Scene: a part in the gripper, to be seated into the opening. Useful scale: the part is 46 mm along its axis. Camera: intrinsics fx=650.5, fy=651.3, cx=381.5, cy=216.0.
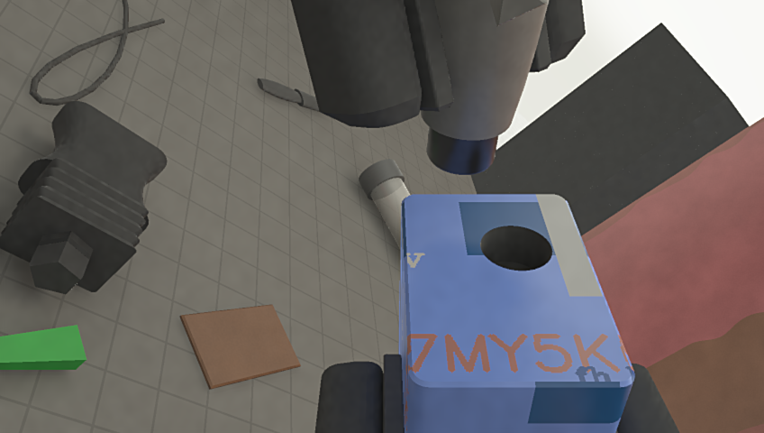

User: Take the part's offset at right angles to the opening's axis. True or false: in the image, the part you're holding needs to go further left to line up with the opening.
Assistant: False

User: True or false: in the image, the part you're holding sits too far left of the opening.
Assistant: True

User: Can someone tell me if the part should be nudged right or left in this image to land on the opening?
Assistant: It should be nudged right.

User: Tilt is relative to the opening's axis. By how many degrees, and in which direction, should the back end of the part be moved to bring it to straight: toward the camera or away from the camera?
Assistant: 5°, away from the camera

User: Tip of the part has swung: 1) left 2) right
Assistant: 1

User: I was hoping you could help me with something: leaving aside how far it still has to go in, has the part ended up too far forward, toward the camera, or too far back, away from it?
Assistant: back

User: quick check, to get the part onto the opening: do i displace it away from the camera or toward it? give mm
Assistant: toward the camera, 5.5 mm
